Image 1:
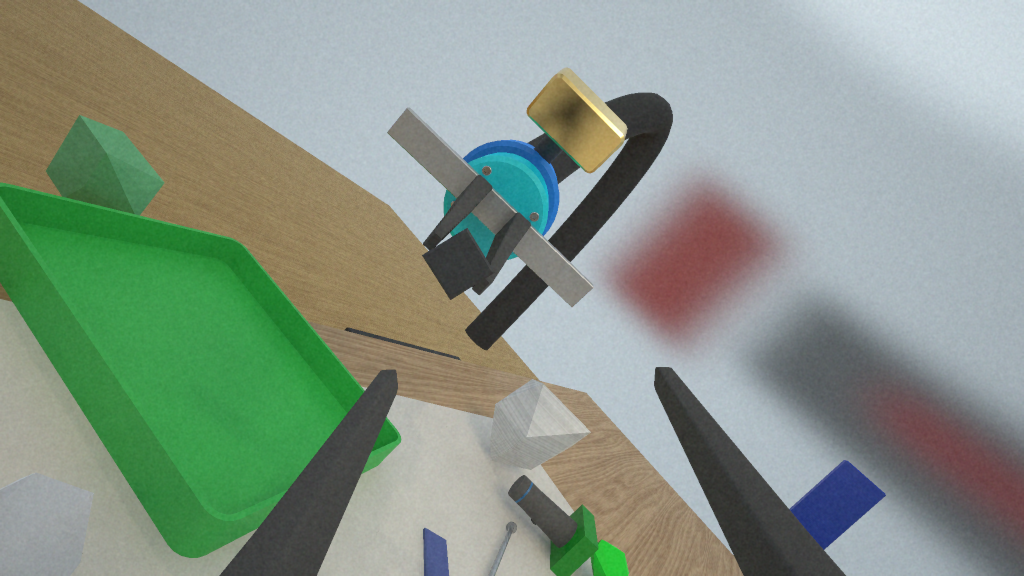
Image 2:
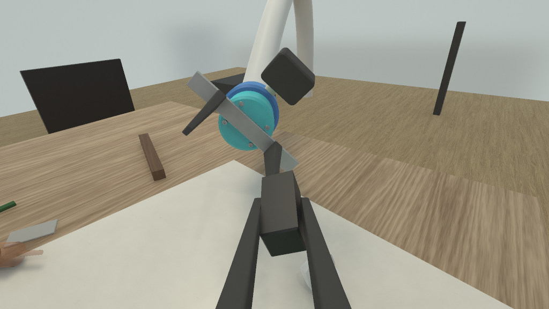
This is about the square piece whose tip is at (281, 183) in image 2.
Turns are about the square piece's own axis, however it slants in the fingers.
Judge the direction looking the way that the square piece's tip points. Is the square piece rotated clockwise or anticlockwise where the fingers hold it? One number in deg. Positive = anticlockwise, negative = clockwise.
16

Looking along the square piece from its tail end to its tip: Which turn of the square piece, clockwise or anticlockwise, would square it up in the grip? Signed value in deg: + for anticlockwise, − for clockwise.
-16

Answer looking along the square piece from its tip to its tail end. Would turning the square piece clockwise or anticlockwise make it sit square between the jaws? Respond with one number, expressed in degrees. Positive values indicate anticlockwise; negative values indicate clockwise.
16

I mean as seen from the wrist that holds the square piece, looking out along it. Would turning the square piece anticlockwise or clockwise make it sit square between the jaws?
clockwise
